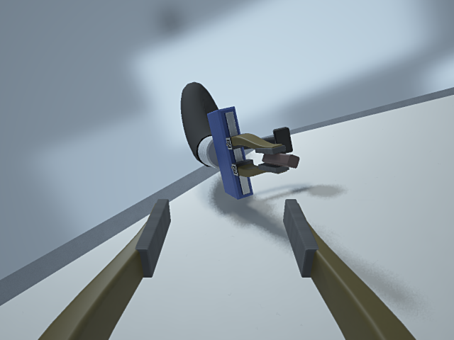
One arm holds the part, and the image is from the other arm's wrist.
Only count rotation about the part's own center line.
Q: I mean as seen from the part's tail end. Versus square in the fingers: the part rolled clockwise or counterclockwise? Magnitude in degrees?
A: Counterclockwise, 31°
